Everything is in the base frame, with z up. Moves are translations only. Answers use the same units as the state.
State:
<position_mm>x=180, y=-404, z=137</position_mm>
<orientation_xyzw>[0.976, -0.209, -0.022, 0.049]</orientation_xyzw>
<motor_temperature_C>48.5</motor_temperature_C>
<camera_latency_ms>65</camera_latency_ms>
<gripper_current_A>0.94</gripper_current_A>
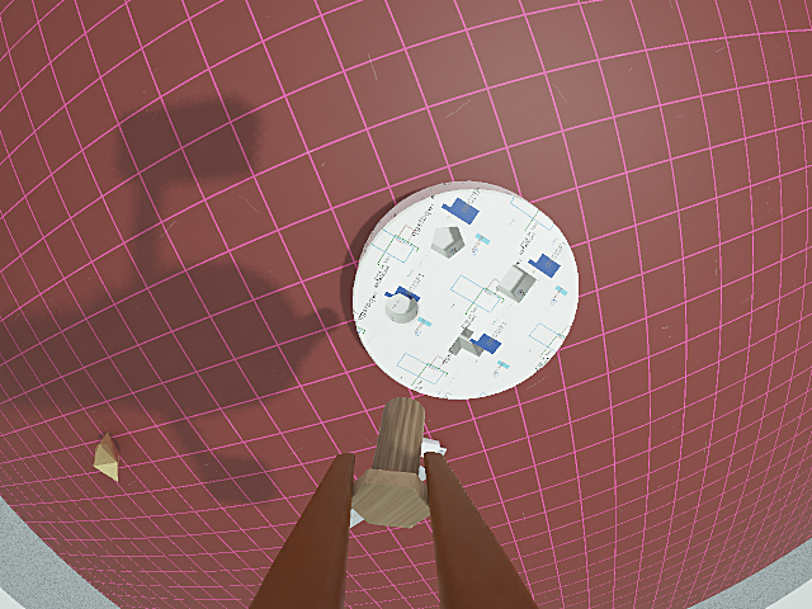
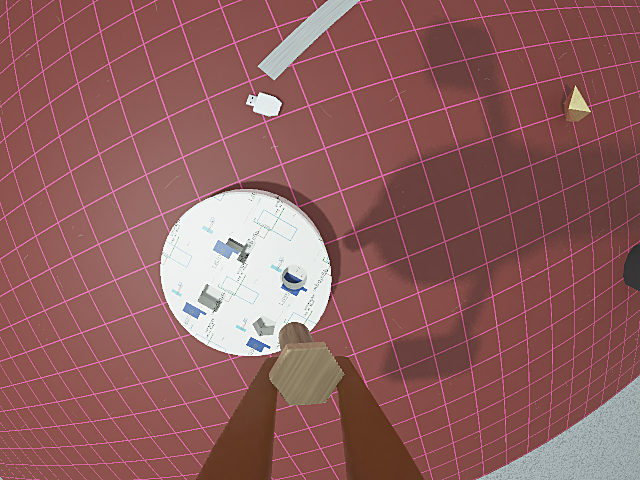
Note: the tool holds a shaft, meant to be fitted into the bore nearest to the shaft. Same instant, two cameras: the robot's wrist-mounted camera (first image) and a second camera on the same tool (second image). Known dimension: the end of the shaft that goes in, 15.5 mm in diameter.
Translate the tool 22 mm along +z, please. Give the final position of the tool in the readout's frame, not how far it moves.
x=180, y=-404, z=159
